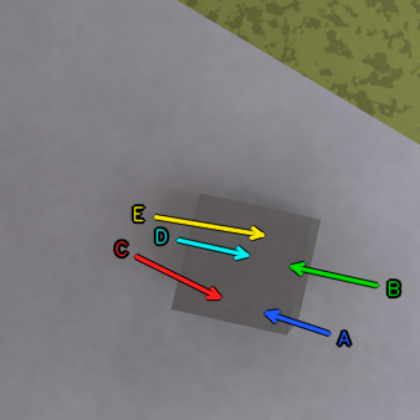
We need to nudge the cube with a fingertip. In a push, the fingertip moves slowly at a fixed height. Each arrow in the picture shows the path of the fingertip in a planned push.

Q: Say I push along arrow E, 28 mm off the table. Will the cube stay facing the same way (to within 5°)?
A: No.
